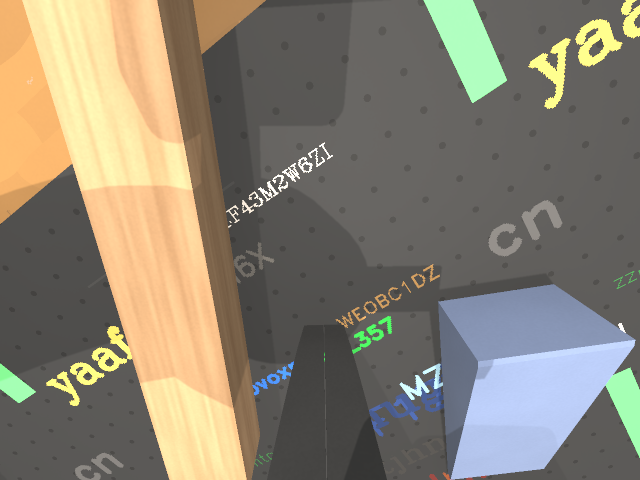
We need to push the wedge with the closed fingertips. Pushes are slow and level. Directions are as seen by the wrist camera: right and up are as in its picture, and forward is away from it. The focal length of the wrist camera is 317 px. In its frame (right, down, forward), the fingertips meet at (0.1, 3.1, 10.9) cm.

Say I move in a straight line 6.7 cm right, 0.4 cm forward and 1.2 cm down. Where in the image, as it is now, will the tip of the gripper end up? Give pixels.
(510, 360)

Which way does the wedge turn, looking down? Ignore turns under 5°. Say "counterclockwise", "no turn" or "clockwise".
clockwise

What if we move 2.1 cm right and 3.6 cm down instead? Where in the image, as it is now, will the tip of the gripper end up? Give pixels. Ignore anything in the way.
(384, 436)
